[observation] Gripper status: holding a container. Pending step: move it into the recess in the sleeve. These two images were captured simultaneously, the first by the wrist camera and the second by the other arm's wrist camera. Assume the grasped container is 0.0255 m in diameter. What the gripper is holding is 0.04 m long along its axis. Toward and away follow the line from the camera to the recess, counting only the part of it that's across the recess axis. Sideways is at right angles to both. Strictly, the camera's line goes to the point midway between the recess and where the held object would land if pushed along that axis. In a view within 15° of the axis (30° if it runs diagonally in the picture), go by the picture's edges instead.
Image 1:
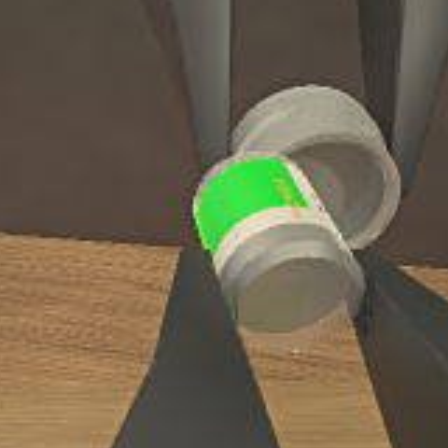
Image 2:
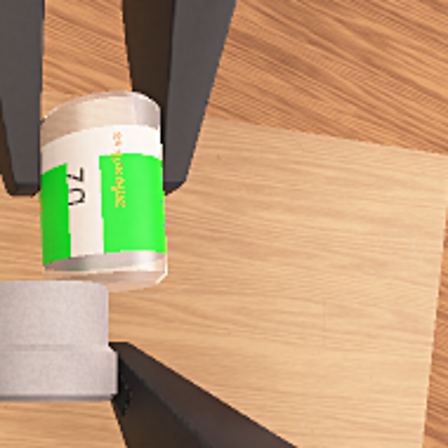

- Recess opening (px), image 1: (323, 202)
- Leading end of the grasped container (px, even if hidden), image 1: (248, 198)
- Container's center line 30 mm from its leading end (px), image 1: (283, 275)
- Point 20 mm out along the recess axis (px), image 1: (348, 252)
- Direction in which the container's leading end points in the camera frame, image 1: [-0.06, -0.55, 0.83]
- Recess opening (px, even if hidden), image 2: (25, 292)
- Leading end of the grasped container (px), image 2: (103, 288)
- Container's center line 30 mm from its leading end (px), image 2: (97, 154)
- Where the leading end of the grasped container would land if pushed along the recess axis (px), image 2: (103, 291)
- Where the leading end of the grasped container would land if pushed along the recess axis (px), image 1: (248, 197)

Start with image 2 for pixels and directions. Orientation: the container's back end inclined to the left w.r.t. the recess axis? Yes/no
Yes

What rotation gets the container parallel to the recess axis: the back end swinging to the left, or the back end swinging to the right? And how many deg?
Right, 2°

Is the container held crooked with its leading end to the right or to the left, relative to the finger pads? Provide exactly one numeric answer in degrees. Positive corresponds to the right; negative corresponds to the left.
2

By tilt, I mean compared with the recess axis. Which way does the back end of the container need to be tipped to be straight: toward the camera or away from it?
The back end needs to be tipped away from the camera.
